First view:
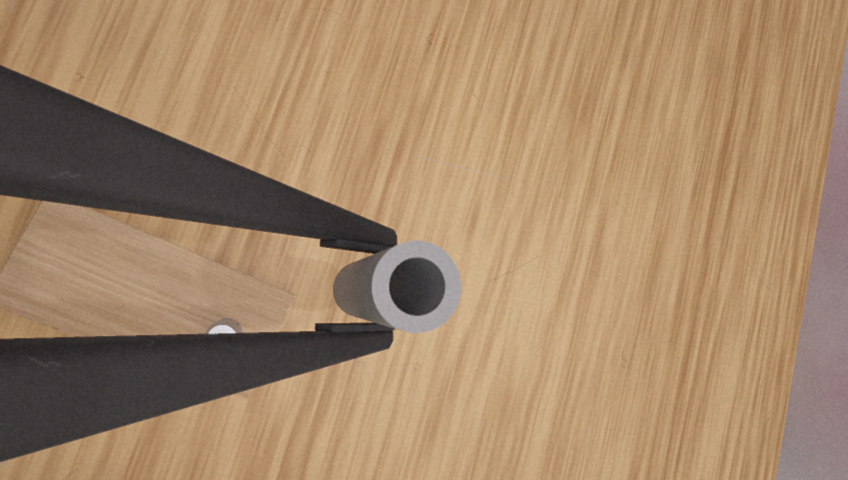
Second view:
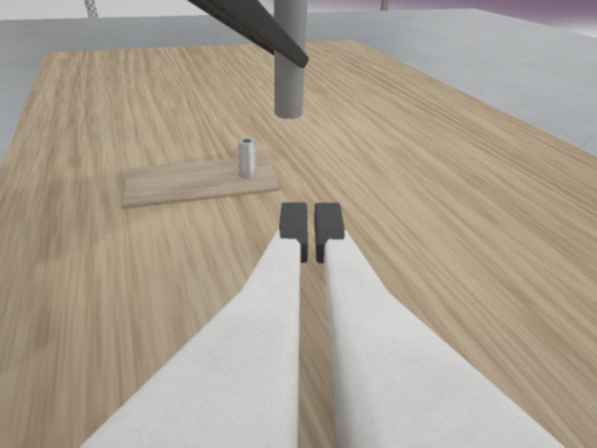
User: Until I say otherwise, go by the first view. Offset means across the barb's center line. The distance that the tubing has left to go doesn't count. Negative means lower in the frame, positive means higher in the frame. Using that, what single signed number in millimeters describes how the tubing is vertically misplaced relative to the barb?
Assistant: +11.3 mm
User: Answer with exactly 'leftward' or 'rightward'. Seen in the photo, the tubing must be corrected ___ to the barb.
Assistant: leftward
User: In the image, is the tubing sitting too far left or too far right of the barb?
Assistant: Right
